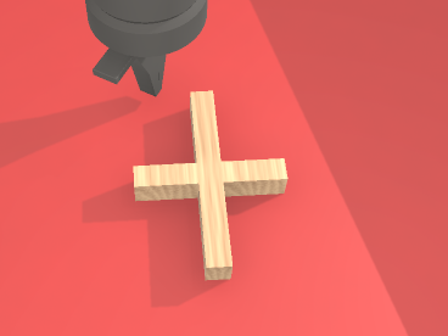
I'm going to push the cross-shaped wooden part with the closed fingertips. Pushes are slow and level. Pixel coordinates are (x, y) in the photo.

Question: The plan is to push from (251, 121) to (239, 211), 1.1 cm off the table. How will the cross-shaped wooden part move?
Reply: It slides, and turns clockwise by about 35° (seen from above).
